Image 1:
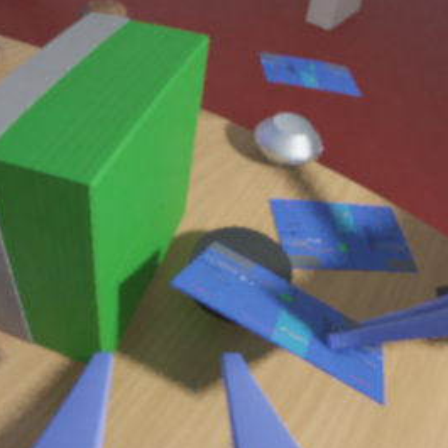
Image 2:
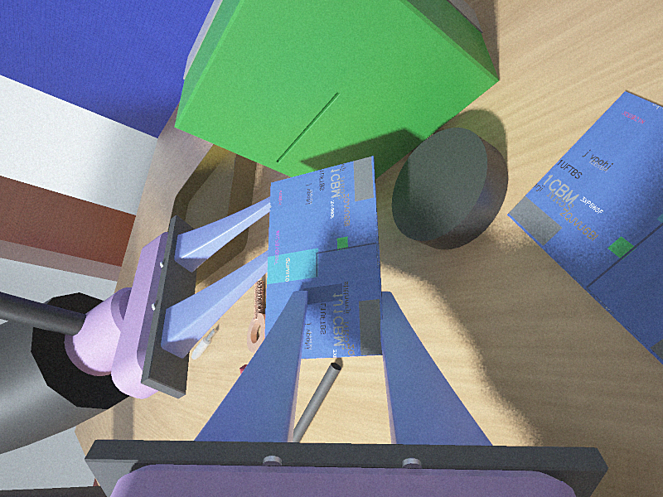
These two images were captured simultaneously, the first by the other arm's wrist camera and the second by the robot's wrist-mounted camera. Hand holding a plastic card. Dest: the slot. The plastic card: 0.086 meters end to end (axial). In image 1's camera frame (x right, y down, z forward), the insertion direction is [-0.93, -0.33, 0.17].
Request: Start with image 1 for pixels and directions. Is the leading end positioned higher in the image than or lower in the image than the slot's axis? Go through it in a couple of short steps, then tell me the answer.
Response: Leading end at (195, 260), slot at (138, 233)
Gap along the axis ≈ 23.3 mm
Pushed straight in, it lands at (140, 241)
Its miss has a component of 7.5 px toward the bottom of the picture
Scale that way ≈ 2.53 px/mm
Offset = 7.5 / 2.53 = 3.0 mm
So: Lower
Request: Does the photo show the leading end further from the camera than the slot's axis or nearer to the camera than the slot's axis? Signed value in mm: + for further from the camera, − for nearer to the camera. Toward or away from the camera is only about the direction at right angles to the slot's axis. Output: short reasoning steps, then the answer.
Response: Image 1: leading end at (195, 260), slot at (138, 233)
Image 2: leading end at (319, 170), slot at (305, 131)
Let g be the gap along the axis, d the offset away from image 1's camera, and s the offset downward in image 1
s ≈ 3.0 mm
In image 1 it looks 24.1 mm out along the axis: 0.97 g + 0.24 d = 24.1
In image 2 it looks 6.6 mm across the axis (right is positive): 0.99 d + 0.11 s = 6.6
Solving: g = 23.3 mm, d = 6.3 mm
So: 6.3
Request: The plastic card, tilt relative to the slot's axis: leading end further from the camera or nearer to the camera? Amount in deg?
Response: 2 degrees further
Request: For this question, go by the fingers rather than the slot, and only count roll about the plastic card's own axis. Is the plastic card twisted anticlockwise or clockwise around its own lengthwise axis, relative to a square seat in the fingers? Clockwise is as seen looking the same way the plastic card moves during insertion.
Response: Anticlockwise
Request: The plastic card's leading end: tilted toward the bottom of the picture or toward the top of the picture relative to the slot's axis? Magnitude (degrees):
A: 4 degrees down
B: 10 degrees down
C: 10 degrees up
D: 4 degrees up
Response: C
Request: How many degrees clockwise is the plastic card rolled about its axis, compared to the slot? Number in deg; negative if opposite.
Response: 28
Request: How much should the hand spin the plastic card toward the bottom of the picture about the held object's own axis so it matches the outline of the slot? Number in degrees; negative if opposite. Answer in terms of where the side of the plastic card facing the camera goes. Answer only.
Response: 28
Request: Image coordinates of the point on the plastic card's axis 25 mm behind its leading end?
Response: (250, 291)
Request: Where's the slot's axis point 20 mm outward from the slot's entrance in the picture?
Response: (187, 249)
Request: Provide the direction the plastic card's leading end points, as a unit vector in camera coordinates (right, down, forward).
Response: [-0.85, -0.49, 0.18]
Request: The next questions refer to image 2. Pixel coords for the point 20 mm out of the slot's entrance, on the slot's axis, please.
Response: (305, 161)
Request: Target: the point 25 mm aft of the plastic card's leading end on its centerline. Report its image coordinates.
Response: (319, 218)
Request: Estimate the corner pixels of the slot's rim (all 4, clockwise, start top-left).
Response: (336, 94), (338, 95), (279, 161), (277, 160)
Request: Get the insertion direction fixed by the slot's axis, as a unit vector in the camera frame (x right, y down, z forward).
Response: [-0.04, -0.87, 0.50]
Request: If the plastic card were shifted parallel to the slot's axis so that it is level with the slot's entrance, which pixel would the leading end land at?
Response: (318, 134)
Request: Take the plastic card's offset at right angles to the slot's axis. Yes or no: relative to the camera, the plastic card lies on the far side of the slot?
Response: Yes
